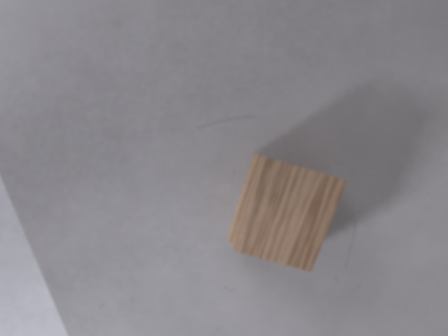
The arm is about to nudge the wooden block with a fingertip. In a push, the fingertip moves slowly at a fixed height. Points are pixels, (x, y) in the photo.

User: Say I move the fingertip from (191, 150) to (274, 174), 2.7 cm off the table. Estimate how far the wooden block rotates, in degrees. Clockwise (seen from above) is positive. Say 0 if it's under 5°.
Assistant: 14
